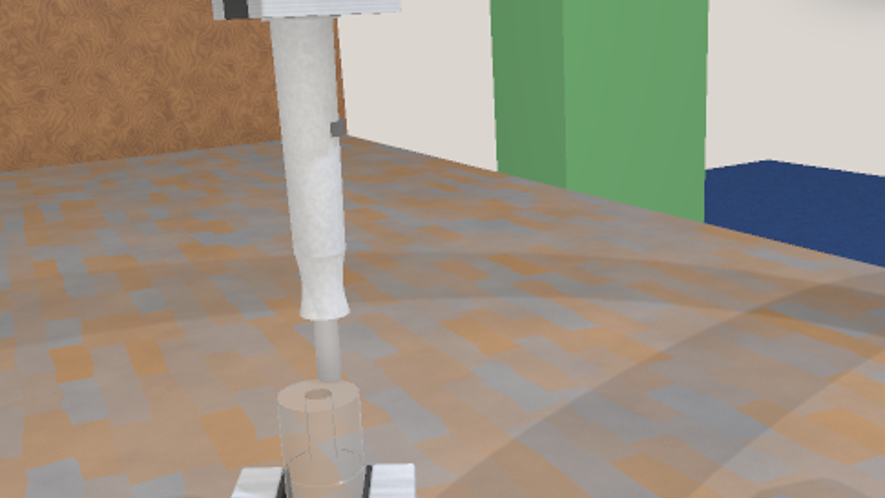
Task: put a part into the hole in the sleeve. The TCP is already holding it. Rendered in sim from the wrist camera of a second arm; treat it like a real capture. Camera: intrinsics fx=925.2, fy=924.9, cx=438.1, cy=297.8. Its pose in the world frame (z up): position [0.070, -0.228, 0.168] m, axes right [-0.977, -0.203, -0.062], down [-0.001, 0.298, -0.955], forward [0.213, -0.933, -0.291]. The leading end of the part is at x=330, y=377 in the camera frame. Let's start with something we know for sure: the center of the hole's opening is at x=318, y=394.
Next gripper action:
Shift the part 2.0 mm left and 5.9 mm closer to the camera. Then guide it straight in.

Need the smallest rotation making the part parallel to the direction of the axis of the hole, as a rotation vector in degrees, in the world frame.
[0, 0, 0]

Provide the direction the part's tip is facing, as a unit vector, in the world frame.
[0.02, 0.00, -1.00]

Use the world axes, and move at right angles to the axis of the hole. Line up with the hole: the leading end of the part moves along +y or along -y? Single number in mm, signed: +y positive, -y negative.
6.3

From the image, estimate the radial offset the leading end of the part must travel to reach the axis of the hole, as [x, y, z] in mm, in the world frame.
[-0.1, 6.3, 0.0]

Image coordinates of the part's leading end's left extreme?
x=318, y=378

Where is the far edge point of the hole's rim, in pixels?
x=317, y=389

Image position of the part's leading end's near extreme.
x=330, y=382

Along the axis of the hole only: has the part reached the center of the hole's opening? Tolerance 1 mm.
Yes

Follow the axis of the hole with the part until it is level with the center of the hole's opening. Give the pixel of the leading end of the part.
x=330, y=378
